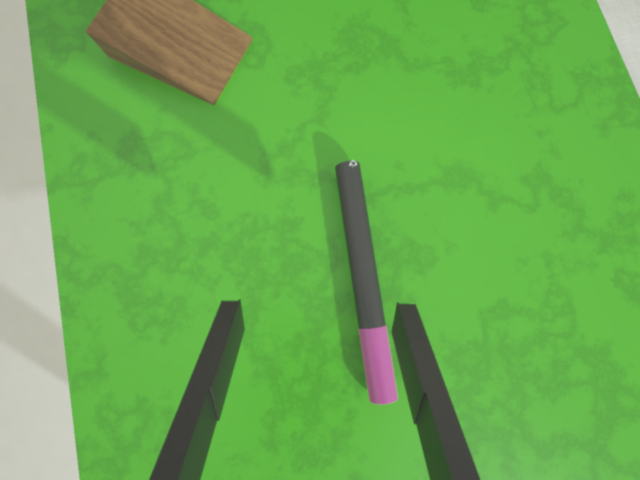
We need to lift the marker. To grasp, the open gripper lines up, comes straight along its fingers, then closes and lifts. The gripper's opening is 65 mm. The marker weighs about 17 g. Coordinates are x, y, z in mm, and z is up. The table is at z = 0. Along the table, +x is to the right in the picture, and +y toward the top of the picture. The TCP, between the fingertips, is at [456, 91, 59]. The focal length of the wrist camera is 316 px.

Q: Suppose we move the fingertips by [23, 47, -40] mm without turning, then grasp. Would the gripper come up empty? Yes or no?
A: Yes

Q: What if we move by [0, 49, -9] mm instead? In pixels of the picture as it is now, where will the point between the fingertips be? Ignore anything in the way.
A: [318, 209]

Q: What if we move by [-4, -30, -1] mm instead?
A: [310, 388]
